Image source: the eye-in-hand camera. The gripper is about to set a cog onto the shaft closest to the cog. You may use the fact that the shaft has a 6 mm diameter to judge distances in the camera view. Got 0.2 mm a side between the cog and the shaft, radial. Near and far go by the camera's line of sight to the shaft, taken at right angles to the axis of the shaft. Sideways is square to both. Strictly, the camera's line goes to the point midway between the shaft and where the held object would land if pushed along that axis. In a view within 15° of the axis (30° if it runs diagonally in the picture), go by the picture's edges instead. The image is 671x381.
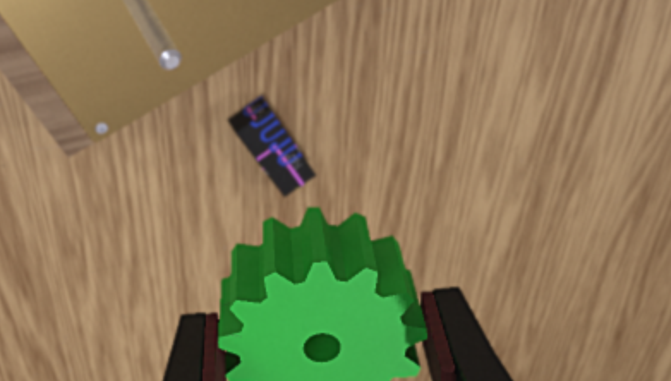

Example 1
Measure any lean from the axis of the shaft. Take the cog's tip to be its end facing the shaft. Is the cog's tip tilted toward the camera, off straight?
No.

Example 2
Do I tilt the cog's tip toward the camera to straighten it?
Yes.

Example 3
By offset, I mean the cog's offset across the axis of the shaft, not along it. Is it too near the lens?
Yes

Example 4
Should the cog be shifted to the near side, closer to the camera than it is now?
No

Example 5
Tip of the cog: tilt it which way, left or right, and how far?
14.4° to the left

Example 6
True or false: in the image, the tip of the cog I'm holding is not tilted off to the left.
True
